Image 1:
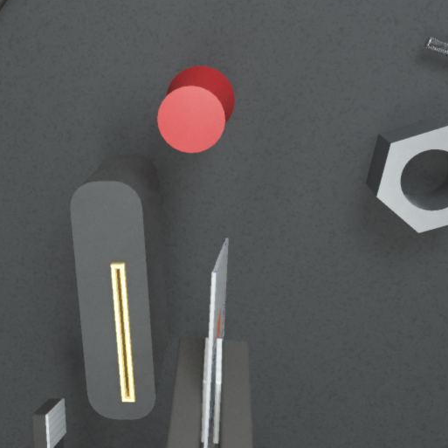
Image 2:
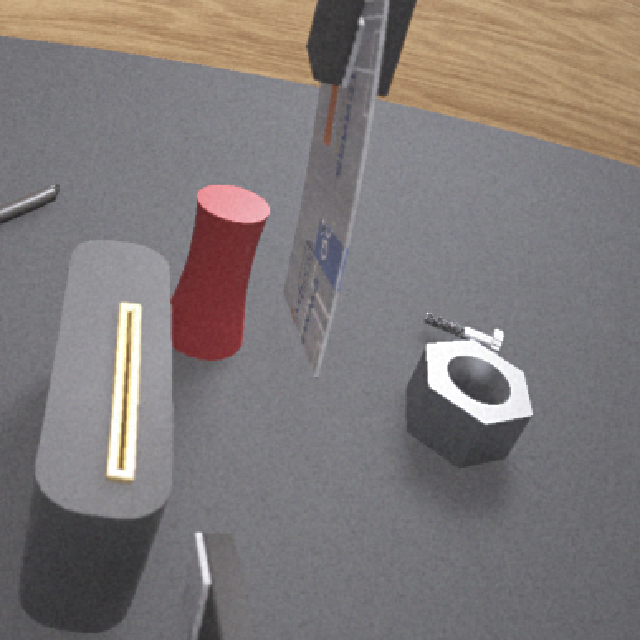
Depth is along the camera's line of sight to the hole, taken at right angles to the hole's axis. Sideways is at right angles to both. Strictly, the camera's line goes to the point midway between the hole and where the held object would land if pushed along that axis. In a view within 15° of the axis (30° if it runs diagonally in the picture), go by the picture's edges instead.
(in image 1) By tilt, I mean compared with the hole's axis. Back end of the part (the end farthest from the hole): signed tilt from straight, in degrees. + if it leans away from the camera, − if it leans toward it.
-15.4°
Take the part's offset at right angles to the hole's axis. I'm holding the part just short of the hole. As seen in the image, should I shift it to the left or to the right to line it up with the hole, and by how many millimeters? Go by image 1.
To the left, 35.1 mm
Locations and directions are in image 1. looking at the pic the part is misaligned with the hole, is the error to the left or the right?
to the right
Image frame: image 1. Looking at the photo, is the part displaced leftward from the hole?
No
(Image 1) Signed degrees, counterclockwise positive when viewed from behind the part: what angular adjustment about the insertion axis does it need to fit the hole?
+4.6
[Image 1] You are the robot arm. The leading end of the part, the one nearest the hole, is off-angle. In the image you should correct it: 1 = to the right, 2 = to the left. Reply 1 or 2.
2
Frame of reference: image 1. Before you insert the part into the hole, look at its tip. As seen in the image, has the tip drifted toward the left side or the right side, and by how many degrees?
The right side, 4.4 degrees
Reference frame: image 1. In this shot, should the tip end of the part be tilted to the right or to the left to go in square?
It should be tilted to the left.
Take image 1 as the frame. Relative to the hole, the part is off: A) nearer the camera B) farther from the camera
A
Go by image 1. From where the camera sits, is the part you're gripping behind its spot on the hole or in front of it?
In front
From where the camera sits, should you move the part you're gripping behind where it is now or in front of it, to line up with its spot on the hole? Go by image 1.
Behind
